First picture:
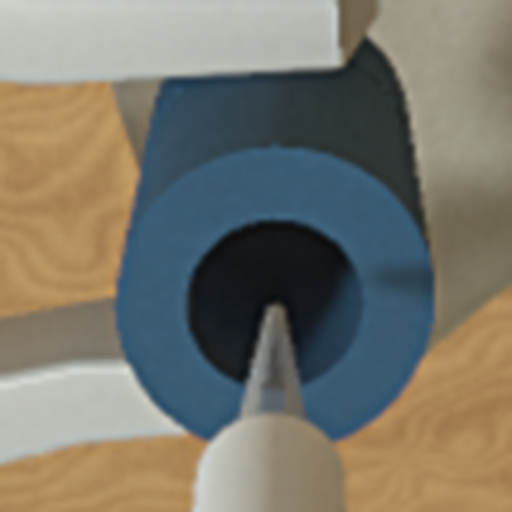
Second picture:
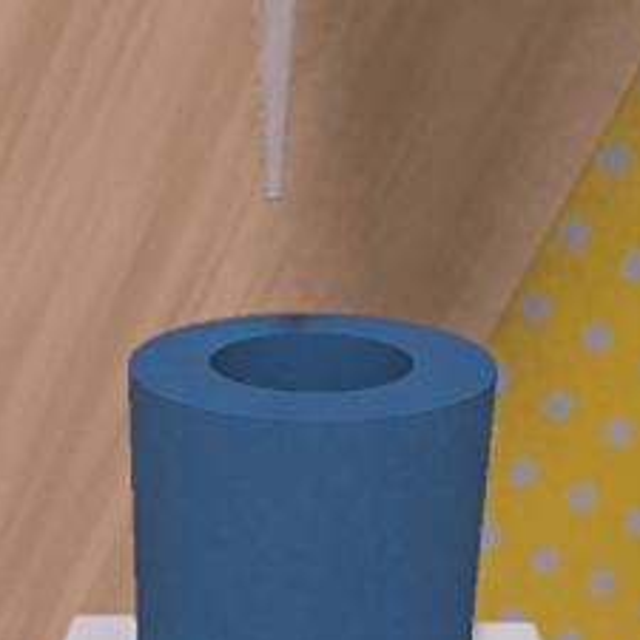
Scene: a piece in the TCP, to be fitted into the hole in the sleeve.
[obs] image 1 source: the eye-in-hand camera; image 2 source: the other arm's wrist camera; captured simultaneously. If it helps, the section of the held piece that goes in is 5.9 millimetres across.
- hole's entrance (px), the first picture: [274, 306]
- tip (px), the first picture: [275, 312]
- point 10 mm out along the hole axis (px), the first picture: [272, 347]
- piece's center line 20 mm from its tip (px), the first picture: [273, 405]
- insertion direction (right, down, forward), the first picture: [0.09, -0.49, 0.87]
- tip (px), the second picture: [273, 199]
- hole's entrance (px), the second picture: [311, 360]
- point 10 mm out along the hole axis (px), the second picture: [316, 208]
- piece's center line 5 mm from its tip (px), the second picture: [274, 117]
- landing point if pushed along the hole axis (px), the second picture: [270, 358]
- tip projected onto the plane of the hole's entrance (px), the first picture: [276, 270]
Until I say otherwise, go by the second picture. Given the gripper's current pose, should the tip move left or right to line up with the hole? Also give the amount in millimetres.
2.8 mm right
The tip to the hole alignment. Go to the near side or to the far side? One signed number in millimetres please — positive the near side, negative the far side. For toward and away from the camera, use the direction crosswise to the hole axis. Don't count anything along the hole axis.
0.5
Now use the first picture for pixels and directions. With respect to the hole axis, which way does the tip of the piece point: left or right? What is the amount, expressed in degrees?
0°
